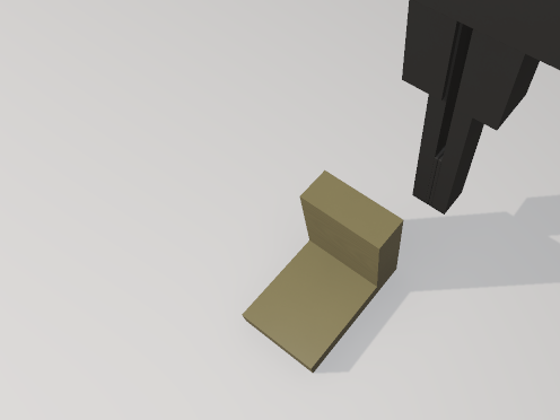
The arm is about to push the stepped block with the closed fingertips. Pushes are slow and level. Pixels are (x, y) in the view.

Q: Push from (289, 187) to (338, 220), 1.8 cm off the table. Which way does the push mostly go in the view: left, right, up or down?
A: right

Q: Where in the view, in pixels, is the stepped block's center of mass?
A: (337, 260)

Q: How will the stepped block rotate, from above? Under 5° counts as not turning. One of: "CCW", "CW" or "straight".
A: CW
